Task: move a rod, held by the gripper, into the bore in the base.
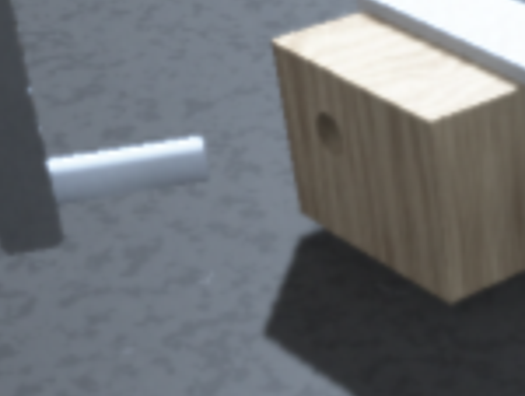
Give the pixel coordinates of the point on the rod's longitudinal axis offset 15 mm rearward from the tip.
(77, 179)

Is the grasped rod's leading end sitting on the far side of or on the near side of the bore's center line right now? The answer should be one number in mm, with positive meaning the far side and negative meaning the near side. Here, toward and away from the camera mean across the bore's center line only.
-5.6

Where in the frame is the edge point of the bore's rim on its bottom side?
(339, 156)

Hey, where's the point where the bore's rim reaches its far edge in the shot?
(320, 138)

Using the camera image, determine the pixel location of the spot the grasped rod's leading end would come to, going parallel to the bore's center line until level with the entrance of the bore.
(342, 112)

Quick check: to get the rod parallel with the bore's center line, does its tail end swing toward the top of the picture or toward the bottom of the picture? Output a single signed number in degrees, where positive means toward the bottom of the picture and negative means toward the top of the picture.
10

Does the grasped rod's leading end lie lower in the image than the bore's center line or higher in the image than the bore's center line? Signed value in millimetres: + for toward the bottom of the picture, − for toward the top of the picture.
-2.3

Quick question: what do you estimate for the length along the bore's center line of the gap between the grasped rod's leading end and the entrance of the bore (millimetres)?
20.3 mm

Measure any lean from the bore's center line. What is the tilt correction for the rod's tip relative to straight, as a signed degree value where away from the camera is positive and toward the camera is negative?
+19°

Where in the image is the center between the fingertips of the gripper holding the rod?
(31, 234)

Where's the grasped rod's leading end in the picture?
(204, 159)

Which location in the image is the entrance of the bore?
(330, 134)
